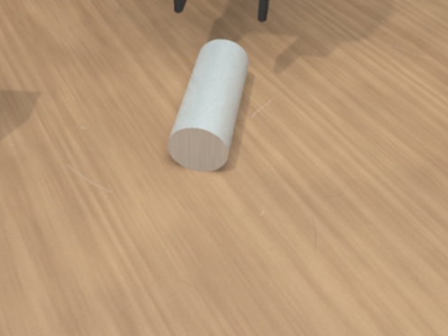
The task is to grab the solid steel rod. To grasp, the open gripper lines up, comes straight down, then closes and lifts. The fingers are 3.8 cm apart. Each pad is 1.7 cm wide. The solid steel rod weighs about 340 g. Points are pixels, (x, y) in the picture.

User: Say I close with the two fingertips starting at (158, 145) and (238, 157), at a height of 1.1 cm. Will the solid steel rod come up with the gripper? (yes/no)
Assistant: yes
